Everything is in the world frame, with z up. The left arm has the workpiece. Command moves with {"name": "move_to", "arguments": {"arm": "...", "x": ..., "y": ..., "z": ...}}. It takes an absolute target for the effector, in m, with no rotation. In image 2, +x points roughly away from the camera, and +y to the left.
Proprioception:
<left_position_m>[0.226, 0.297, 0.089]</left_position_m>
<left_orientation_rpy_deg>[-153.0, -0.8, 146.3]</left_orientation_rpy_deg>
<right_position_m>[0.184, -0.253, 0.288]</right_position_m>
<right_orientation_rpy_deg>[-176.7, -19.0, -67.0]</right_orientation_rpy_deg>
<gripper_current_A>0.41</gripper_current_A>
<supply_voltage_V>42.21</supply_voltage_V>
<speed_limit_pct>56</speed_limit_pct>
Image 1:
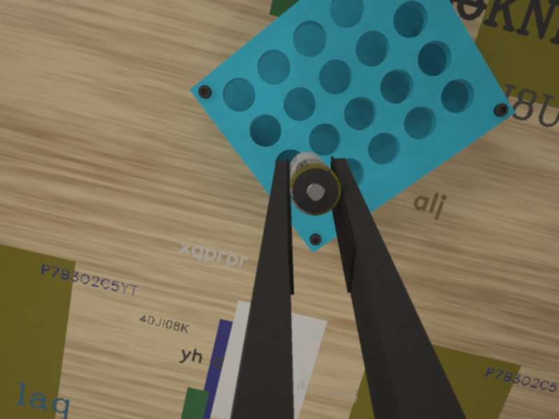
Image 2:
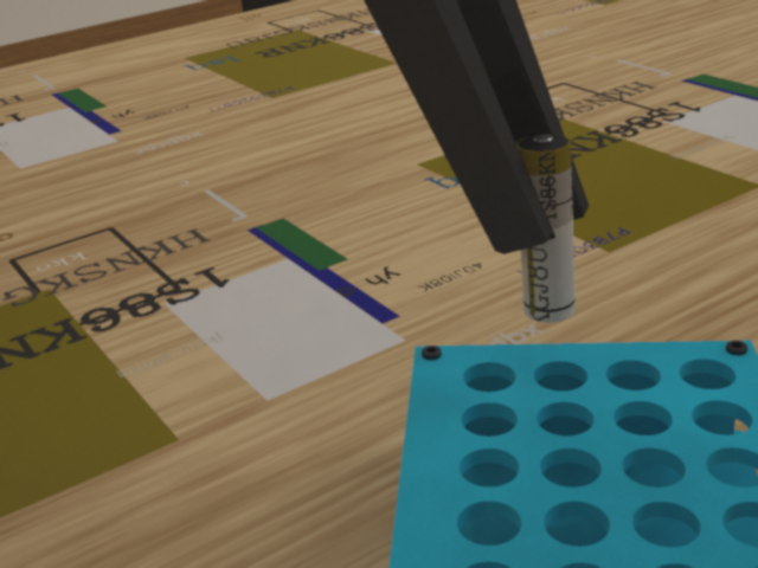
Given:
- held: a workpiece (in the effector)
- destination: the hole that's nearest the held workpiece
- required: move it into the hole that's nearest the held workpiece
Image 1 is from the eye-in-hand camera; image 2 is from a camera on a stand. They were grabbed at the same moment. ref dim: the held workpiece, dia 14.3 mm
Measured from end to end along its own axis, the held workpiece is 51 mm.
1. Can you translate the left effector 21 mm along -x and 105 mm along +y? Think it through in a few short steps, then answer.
Now at [0.226, 0.297, 0.089]
Move by [-0.021, 0.105, 0.000]
x: 0.226 - 0.021 = 0.205
y: 0.297 + 0.105 = 0.402
z: 0.089 + 0.000 = 0.089
So: {"name": "move_to", "arguments": {"arm": "left", "x": 0.205, "y": 0.402, "z": 0.089}}
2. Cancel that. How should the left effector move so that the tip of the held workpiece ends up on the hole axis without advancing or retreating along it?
{"name": "move_to", "arguments": {"arm": "left", "x": 0.231, "y": 0.293, "z": 0.089}}
